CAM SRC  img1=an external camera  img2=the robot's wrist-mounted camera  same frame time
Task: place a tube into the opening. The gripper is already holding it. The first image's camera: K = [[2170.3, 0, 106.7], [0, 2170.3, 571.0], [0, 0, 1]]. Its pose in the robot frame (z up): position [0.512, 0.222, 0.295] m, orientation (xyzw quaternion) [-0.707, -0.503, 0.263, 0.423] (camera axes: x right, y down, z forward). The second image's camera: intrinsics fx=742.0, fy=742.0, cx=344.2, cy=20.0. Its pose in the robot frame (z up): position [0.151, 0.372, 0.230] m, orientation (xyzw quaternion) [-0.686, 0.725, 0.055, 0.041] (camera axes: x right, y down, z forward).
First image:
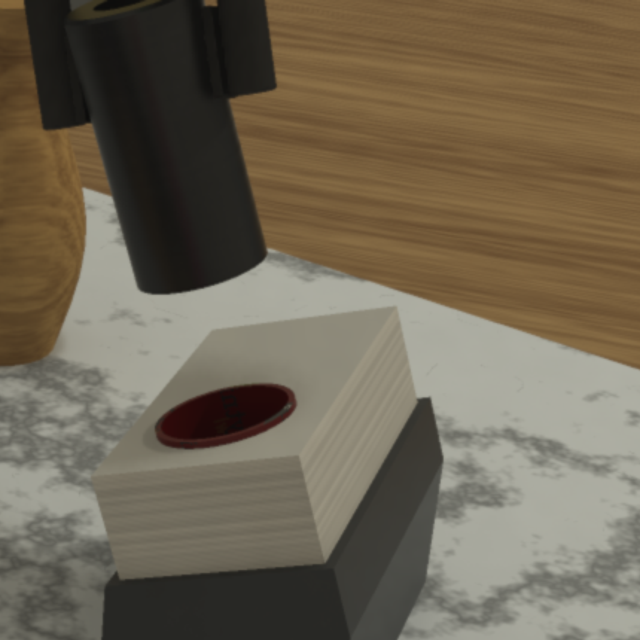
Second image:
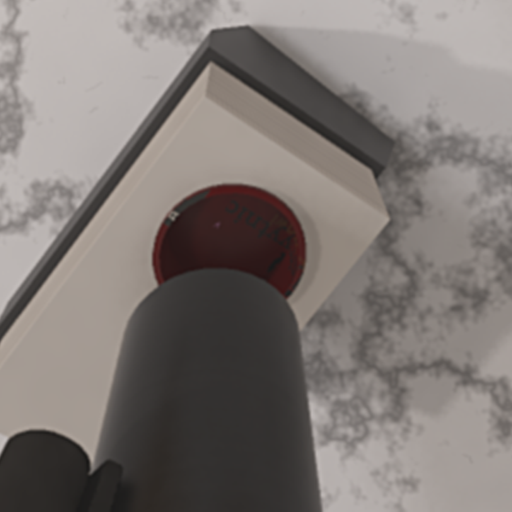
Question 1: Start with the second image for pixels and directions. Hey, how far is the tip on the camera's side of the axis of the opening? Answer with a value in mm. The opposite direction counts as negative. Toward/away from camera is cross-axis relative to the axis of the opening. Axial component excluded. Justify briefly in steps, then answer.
The second image: tip at [212, 348], opening at [230, 257]
The first image: tip at [202, 268], opening at [224, 412]
Let g be the gap along the axis, d the offset away from the second image's camera, and s the offset to the right in the second image
s ≈ -2.5 mm
In the second image it looks 14.9 mm out along the axis: 0.51 g + 0.86 d + 0.01 s = 14.9
In the first image it looks 32.7 mm out along the axis: 0.94 g + 0.33 d - 0.06 s = 32.7
Solving: g = 36.0 mm, d = -4.0 mm
Final answer: 4.0

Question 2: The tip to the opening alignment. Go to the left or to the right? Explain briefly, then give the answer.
Tip at [212, 348], opening at [230, 257]
Gap along the axis ≈ 35.9 mm
Pushed straight in, it lands at [219, 242]
Its miss has a component of 11.3 px to the left
Scale that way ≈ 4.59 px/mm
Offset = 11.3 / 4.59 = 2.5 mm
Final answer: right

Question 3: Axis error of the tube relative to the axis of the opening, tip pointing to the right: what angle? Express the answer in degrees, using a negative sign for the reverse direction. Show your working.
Tip at [212, 348]
30 mm back along its center line: [205, 493]
If it were straight, that would be at [202, 493]
The difference has a component of 3.0 px to the right
At about 7.59 px/mm, that's 3.0 / 7.59 = 0.4 mm
Its back end leans asin(0.4 / 30) = 1° that way, so its tip points to the left
Final answer: -1
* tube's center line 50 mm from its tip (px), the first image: [145, 53]
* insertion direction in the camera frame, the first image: [0.25, 0.89, 0.39]
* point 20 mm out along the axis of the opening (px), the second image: [228, 311]
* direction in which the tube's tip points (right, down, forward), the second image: [-0.14, -0.22, 0.97]
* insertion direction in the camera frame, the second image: [-0.13, -0.22, 0.97]
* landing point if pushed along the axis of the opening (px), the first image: [238, 413]
